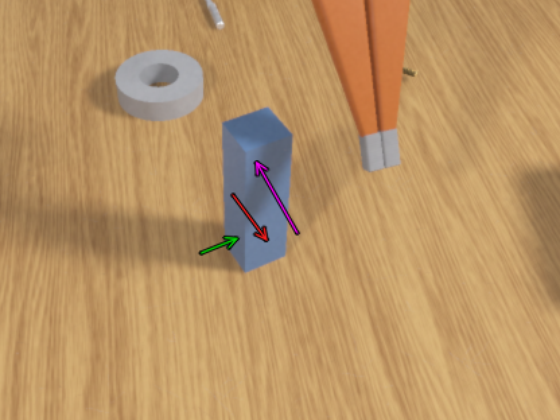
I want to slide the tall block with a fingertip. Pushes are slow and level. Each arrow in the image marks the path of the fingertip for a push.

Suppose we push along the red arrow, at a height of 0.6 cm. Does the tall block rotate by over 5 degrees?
Yes.
